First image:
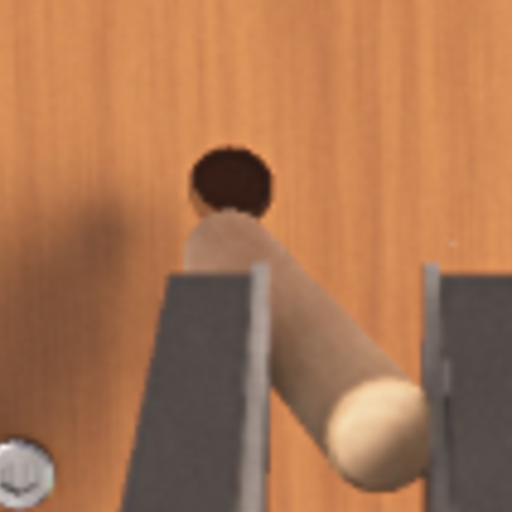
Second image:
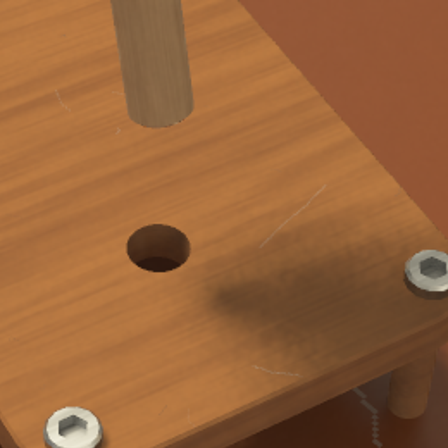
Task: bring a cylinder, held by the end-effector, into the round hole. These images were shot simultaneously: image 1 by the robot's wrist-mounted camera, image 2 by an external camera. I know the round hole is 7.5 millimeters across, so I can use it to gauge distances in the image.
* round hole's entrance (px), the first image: (230, 188)
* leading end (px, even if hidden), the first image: (226, 254)
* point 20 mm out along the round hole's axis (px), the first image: (219, 246)
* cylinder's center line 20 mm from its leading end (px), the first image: (281, 317)
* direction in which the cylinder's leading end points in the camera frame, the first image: [-0.25, -0.14, 0.96]
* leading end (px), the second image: (161, 111)
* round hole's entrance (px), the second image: (158, 248)
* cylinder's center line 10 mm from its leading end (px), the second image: (149, 30)
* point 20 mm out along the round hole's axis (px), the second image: (161, 123)
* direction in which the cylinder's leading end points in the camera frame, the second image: [0.10, 0.74, 0.66]
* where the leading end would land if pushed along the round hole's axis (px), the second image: (158, 243)
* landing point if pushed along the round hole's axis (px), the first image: (237, 191)
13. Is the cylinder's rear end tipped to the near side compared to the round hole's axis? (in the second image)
no
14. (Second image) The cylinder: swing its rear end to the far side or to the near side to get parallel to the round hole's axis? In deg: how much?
11 degrees to the near side
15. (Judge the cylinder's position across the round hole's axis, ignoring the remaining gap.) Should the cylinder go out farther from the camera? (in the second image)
No
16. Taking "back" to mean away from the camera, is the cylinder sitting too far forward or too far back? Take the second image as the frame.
too far back
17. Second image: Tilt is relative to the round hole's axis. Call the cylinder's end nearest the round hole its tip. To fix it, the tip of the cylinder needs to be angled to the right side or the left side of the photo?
It needs to be angled to the left side.
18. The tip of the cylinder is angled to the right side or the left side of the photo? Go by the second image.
It is angled to the right side.
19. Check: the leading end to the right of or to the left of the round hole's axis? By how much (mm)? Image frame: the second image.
0 mm
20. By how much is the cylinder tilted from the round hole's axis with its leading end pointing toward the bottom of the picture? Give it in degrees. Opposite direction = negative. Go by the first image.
1
